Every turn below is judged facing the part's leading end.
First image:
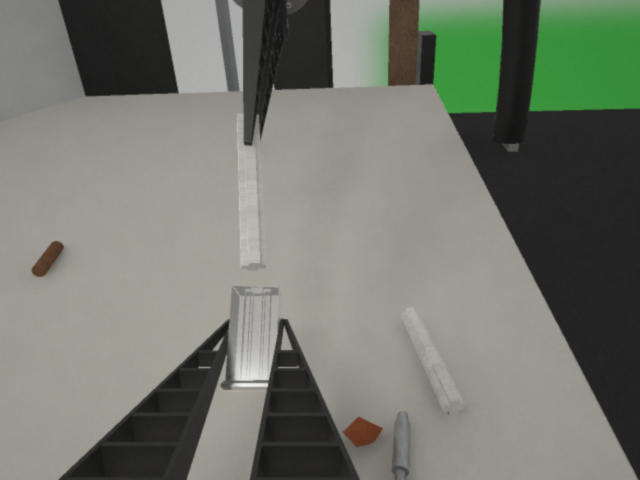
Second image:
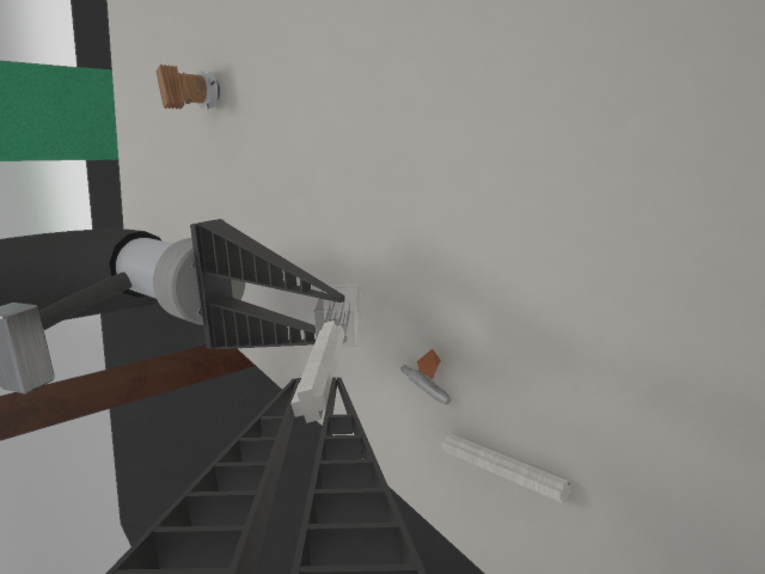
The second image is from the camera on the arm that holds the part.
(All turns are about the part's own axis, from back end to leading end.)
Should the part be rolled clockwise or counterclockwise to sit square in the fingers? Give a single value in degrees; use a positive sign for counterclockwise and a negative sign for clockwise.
+13
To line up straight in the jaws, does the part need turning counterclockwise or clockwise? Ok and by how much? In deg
counterclockwise, 13°
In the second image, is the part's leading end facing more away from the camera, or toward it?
away
